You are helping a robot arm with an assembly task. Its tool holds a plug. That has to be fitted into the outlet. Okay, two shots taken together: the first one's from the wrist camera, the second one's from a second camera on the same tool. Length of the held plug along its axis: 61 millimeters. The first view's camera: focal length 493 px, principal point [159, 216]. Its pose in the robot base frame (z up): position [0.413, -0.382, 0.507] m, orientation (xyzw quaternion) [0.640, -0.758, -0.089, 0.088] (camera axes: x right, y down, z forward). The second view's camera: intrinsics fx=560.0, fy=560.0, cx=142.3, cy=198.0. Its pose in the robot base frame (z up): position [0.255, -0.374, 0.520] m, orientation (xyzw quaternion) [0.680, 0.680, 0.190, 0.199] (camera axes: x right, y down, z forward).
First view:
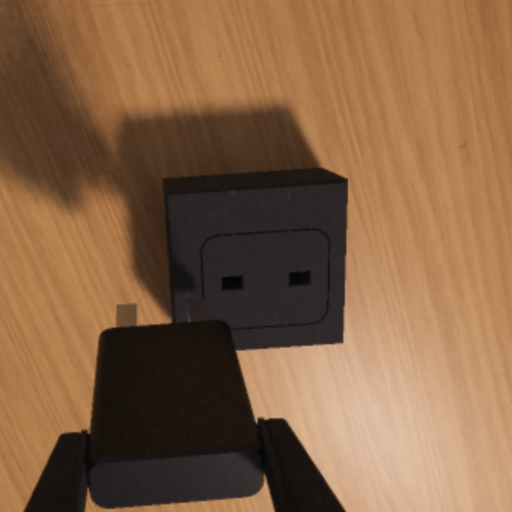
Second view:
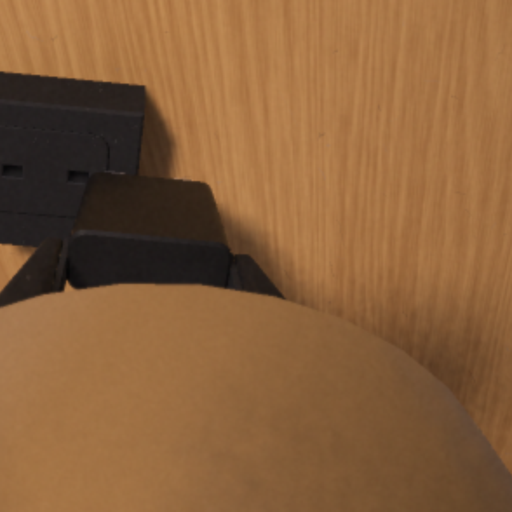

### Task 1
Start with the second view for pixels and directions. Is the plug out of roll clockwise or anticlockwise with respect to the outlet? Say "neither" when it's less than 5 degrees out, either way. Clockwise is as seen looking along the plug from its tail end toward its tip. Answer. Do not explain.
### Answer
neither

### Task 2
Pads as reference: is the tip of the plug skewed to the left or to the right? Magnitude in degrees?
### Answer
1 degree right

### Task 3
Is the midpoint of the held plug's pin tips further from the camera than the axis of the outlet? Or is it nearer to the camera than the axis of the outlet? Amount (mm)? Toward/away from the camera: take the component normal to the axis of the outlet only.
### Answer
7 mm nearer

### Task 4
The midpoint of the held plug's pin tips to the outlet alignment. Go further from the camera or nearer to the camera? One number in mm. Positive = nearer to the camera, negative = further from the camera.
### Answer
-7

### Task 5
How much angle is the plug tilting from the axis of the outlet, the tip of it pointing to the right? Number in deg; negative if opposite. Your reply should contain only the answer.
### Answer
2

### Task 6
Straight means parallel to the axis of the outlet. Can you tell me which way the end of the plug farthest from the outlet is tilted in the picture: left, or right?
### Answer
Left

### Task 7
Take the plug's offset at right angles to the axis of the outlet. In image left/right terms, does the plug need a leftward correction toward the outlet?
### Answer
Yes

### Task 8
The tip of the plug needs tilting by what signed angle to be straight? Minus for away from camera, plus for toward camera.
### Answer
+11°

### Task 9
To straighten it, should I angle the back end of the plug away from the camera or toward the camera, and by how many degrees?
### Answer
Away from the camera, 11 degrees

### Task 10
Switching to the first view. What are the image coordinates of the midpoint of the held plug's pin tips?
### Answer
[161, 305]

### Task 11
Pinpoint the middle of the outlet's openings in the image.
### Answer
[265, 280]

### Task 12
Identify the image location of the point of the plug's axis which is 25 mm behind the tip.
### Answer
[166, 359]

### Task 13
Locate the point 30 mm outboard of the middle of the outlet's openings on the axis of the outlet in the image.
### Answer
[291, 322]

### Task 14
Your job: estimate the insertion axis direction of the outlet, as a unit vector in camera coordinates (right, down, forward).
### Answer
[-0.02, -0.25, 0.97]

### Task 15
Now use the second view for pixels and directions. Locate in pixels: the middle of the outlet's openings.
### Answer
[45, 174]

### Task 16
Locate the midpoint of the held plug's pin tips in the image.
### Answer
[148, 180]

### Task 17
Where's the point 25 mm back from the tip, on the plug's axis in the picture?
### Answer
[148, 209]

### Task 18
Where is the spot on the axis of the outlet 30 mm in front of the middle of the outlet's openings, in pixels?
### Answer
[28, 225]

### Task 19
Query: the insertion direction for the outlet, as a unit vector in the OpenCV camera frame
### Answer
[0.01, -0.53, 0.85]

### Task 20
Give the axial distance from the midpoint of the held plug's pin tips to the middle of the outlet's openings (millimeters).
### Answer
5

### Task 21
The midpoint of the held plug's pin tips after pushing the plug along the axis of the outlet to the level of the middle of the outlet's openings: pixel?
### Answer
[148, 173]

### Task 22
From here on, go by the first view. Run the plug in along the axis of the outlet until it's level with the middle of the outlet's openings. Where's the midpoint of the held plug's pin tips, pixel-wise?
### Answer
[161, 299]
